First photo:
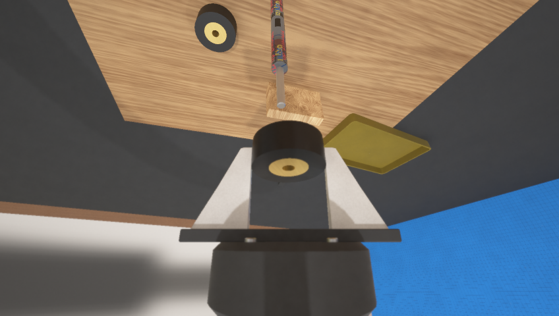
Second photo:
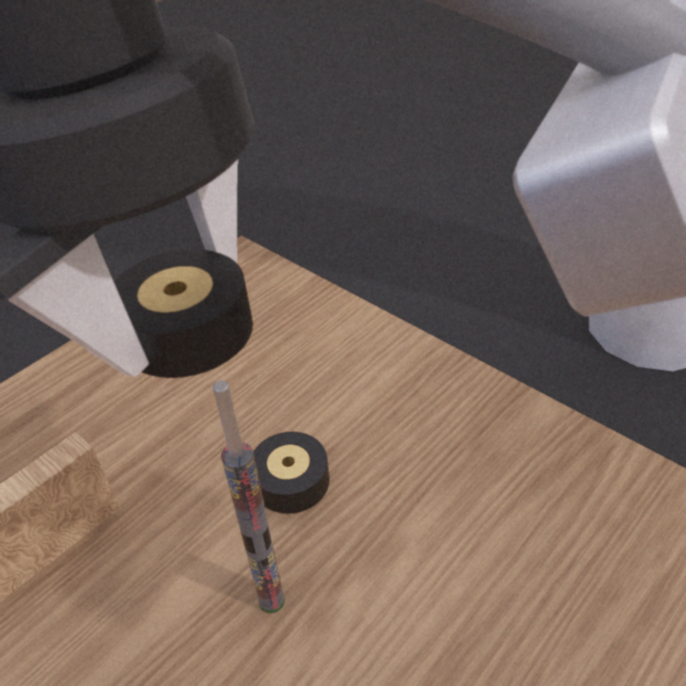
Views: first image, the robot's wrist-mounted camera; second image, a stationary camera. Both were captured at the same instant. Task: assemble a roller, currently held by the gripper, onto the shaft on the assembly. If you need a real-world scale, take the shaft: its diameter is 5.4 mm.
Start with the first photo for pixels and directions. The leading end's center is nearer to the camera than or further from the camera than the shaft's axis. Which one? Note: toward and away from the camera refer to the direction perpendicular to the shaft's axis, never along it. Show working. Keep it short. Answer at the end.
The first photo: leading end at (287, 141), shaft at (281, 106)
The second photo: leading end at (188, 333), shaft at (220, 384)
Let g be the gap along the axis, d the offset away from the first photo's camera, and s the offset to the right in the first photo
s ≈ 2.8 mm
In the first photo it looks 20.5 mm out along the axis: 0.71 g + 0.71 d - 0.01 s = 20.5
In the second photo it looks -6.0 mm across the axis (right is positive): -0.77 d - 0.63 s = -6.0
Solving: g = 23.4 mm, d = 5.5 mm
Final answer: Further
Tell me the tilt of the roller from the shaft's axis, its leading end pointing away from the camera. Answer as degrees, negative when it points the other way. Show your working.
If it were straight, the roller would be seen about 54° from end-on
It's seen about 56° from end-on
Its tail end leans 56 - 54 = 2° further from the camera, so its leading end points nearer to the camera
Final answer: -2
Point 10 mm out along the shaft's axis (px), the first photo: (281, 118)
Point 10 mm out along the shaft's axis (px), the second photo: (215, 363)
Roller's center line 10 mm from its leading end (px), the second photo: (180, 308)
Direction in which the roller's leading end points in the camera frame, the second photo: [0.09, 0.75, 0.65]
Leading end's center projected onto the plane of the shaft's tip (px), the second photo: (201, 386)
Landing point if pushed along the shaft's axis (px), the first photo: (285, 111)
